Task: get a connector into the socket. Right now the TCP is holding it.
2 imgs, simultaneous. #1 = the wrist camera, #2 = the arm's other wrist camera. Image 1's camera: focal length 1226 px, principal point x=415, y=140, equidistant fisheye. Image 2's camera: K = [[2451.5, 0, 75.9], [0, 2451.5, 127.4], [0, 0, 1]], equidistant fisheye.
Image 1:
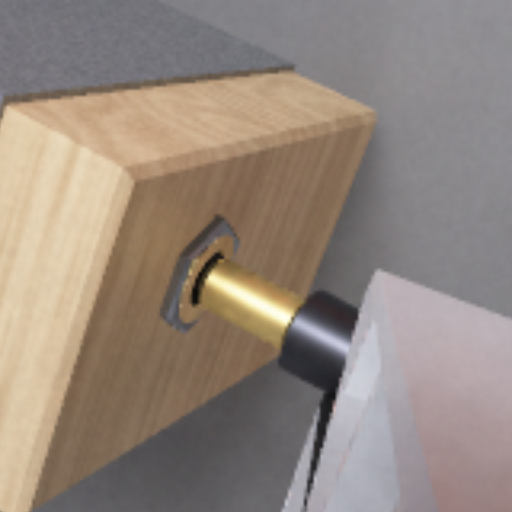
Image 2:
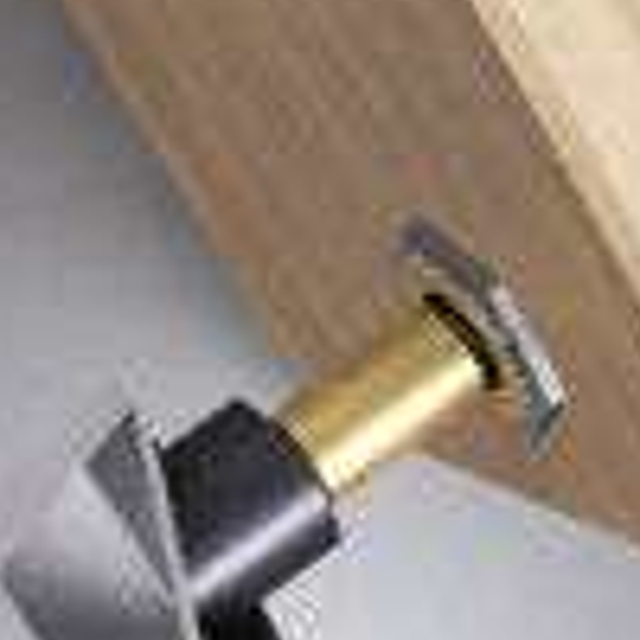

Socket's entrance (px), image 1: x=207, y=279
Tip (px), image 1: x=208, y=279
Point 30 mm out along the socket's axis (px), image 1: x=473, y=418
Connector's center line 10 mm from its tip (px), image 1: x=293, y=324
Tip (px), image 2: x=461, y=342
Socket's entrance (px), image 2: x=463, y=339
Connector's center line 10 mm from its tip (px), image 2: x=302, y=459
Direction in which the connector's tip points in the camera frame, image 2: [0.81, -0.55, 0.20]
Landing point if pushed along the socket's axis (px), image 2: x=463, y=340
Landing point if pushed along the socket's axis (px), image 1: x=207, y=278
